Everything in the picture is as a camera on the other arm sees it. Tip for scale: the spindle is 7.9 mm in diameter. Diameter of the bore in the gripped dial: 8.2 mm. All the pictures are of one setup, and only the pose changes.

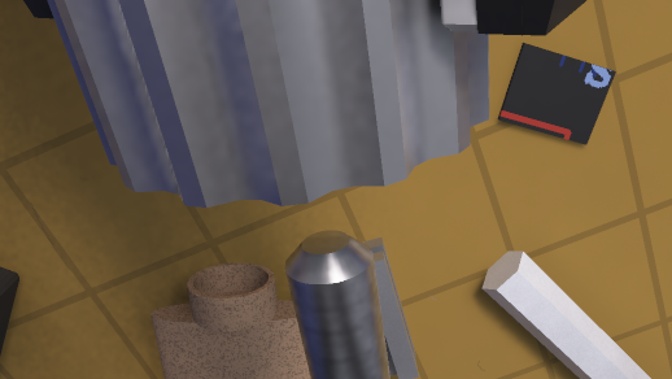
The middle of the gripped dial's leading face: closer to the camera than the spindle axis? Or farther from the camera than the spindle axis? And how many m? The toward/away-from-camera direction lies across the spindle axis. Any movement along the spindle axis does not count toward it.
0.000 m
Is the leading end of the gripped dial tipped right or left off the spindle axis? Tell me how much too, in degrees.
0°
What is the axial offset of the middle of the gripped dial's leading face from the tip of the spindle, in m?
0.010

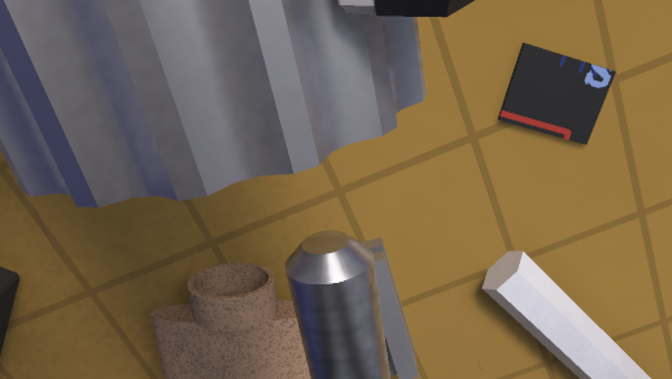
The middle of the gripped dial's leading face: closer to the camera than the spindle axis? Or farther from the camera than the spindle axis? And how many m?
0.002 m closer
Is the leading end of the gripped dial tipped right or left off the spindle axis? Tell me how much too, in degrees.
3° right
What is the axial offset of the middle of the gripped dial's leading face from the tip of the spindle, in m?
0.012

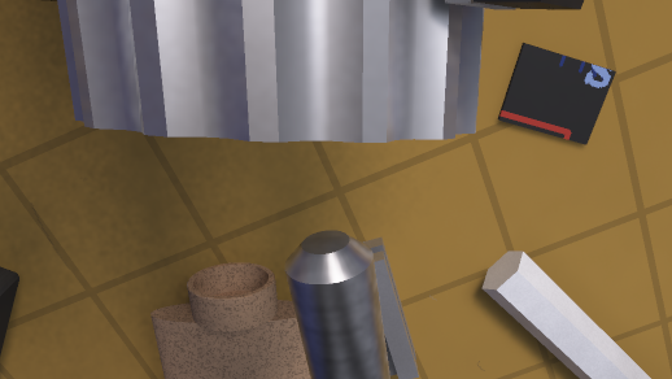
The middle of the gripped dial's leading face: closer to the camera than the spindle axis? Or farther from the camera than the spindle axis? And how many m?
0.001 m closer
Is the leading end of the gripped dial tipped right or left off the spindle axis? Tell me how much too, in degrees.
10° left
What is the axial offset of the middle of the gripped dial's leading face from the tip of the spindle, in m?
0.011
